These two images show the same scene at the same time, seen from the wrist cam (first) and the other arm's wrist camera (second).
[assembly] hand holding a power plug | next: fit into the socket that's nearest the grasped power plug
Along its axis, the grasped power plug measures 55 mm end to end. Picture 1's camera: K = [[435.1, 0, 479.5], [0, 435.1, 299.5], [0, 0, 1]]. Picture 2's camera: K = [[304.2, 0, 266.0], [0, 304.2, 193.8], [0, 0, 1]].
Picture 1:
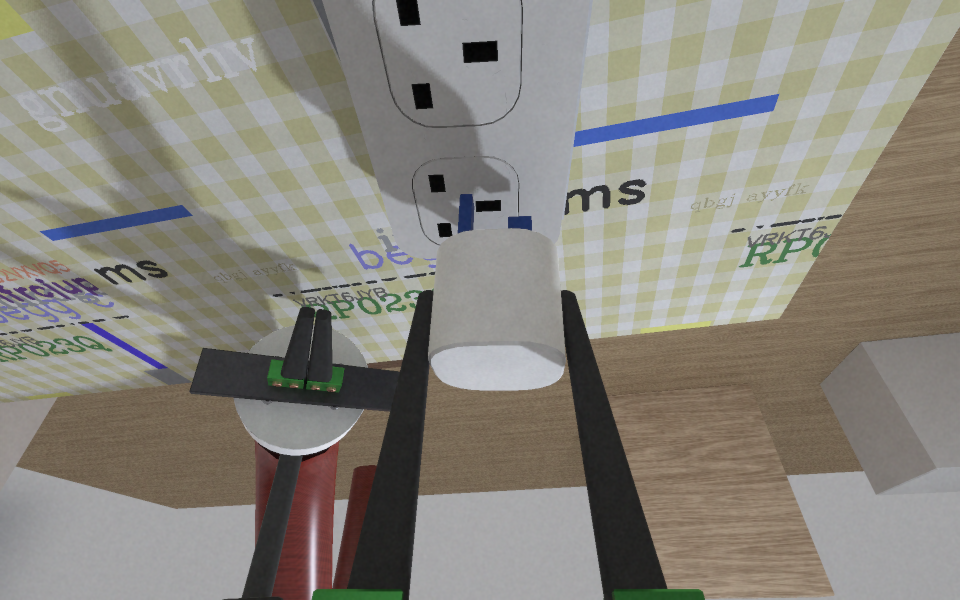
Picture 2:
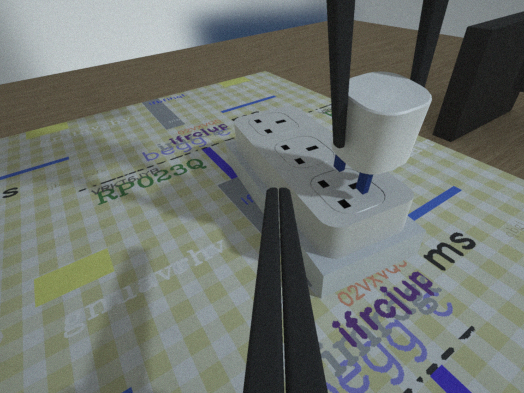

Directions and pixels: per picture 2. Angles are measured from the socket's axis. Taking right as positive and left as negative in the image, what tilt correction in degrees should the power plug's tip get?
3°
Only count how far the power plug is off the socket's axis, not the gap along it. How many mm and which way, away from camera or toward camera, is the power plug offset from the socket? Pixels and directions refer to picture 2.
7.3 mm away from the camera.
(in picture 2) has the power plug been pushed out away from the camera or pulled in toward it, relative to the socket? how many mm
pushed out away from the camera, 7.3 mm
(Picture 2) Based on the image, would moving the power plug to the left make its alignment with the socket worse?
No
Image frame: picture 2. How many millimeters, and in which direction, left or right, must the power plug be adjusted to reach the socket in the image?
7.9 mm, left
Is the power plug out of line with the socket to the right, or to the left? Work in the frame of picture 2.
right
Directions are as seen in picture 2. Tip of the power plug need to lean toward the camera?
Yes
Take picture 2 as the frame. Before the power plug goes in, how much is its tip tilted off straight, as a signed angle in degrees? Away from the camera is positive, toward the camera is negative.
+7°
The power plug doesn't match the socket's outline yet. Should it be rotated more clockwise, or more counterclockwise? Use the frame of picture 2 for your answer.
It should be rotated more clockwise.
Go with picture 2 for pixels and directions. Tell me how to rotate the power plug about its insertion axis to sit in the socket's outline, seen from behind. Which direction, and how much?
Clockwise, 2 degrees
